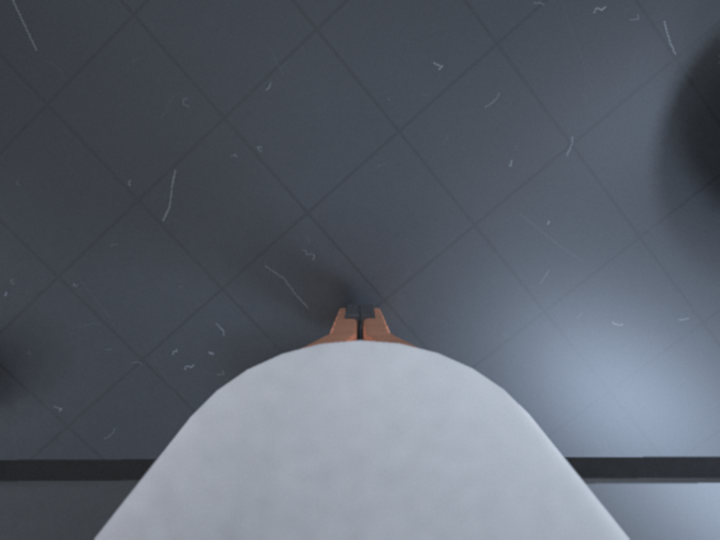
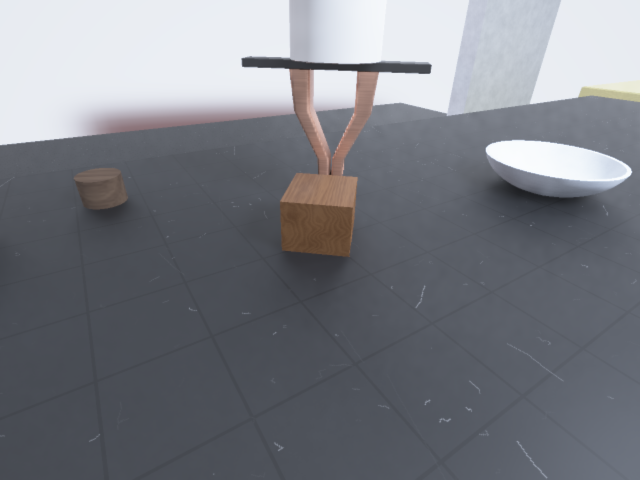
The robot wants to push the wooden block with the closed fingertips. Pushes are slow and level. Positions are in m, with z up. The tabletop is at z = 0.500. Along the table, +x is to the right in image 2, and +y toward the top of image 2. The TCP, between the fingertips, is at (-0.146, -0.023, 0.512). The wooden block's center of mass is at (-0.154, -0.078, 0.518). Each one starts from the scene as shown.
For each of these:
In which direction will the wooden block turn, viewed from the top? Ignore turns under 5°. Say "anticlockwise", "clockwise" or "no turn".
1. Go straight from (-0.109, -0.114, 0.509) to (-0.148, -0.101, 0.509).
clockwise
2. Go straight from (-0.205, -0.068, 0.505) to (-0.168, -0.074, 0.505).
no turn
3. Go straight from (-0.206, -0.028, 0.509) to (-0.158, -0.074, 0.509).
clockwise
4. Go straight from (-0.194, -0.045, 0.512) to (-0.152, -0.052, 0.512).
clockwise
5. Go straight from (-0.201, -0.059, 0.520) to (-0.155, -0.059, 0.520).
clockwise
